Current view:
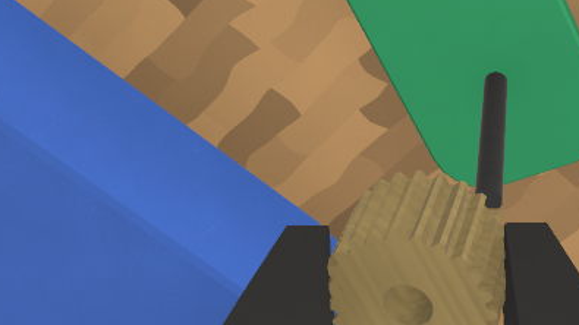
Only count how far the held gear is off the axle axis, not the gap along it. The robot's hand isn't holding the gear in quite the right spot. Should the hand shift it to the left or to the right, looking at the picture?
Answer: It should shift it to the right.
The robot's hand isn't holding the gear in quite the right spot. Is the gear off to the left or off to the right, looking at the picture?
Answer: It's off to the left.
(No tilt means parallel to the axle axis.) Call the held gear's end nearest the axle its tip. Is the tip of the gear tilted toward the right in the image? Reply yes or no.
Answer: yes
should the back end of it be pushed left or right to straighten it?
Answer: right
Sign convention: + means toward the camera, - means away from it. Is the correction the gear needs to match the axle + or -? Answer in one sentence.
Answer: The correction is -.
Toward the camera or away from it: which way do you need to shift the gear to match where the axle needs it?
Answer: Away
